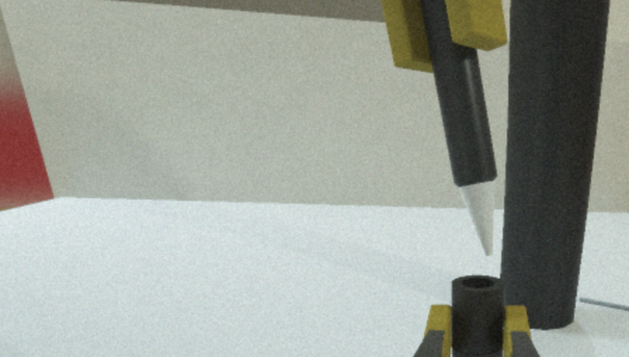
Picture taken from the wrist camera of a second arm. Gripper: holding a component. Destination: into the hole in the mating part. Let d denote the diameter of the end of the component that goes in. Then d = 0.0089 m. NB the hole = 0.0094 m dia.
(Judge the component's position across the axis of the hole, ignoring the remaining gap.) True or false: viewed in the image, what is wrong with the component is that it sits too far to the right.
True

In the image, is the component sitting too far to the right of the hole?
Yes

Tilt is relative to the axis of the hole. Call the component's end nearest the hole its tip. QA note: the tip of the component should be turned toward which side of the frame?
Left

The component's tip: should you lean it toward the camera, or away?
away

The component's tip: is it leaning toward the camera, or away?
toward

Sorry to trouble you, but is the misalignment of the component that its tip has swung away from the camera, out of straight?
No

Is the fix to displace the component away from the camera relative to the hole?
Yes
